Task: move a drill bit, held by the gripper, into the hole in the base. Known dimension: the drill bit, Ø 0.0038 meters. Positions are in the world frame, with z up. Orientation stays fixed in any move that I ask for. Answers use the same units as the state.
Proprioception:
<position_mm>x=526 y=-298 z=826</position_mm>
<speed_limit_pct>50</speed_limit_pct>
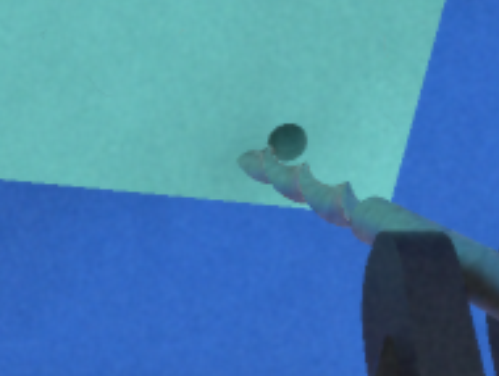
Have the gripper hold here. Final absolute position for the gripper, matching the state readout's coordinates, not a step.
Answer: x=526 y=-298 z=826
